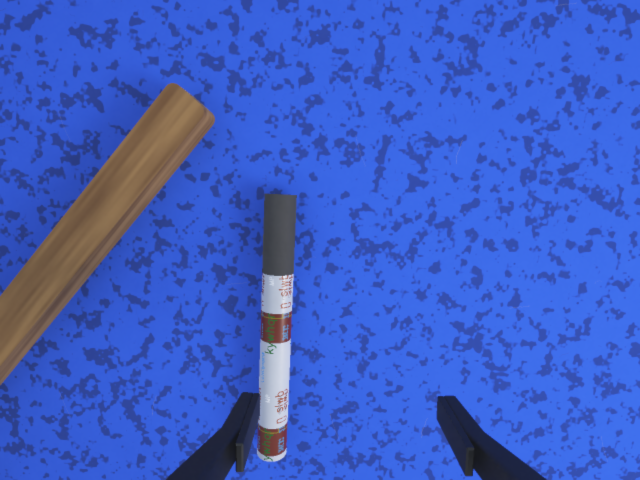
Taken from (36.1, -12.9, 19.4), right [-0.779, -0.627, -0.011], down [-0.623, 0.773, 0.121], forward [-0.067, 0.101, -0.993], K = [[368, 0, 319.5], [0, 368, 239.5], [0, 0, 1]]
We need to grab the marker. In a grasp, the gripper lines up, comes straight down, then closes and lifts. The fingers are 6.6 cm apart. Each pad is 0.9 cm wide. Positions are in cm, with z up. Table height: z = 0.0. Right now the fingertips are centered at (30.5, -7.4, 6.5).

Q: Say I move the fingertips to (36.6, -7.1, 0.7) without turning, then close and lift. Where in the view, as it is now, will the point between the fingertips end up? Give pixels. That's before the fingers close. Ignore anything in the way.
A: (247, 277)

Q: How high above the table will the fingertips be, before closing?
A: 0.7 cm

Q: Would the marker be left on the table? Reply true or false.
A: false
